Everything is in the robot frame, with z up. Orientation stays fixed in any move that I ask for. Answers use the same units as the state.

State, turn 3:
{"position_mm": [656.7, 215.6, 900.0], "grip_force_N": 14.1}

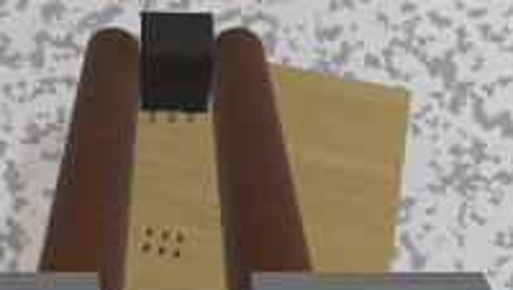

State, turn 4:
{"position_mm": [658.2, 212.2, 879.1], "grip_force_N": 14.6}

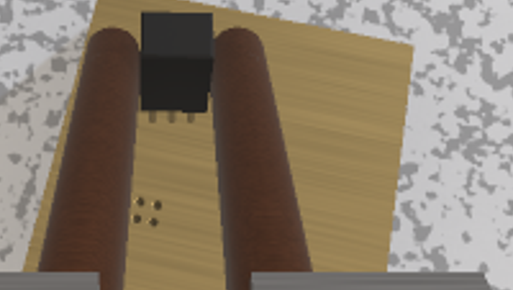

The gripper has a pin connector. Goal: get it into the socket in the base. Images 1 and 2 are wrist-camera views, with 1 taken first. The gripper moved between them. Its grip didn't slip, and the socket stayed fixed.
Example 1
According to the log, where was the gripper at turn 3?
[656.7, 215.6, 900.0]
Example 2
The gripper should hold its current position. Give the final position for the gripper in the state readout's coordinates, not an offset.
[658.2, 212.2, 879.1]
